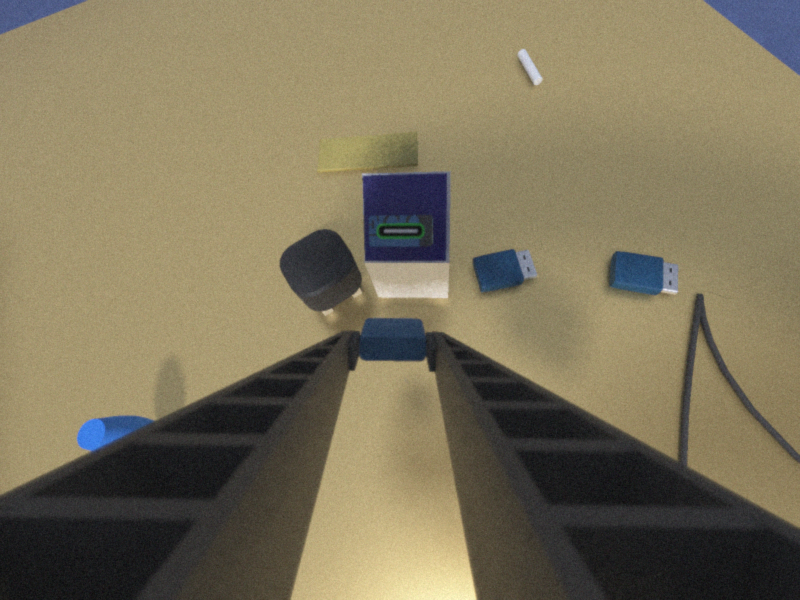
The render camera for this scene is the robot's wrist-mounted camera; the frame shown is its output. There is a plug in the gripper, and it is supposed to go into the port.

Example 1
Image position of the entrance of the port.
[400, 231]
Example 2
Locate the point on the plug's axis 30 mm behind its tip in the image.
[392, 344]
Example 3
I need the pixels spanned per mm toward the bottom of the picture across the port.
2.2
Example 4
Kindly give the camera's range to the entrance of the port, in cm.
18.1 cm
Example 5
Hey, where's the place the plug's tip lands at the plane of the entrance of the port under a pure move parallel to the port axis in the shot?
[399, 311]
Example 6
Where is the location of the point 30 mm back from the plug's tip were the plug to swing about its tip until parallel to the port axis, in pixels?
[383, 344]
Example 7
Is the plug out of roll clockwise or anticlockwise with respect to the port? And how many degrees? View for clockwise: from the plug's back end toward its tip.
Clockwise, 2°
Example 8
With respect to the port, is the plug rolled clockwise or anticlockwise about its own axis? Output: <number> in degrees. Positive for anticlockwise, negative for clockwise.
-2
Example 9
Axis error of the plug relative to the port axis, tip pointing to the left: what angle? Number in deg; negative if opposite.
7
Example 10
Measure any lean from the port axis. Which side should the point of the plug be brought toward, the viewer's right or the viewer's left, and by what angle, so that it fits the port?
The viewer's right, 7°
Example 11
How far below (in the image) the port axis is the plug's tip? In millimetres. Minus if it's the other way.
38
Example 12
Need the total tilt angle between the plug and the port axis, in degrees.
7°
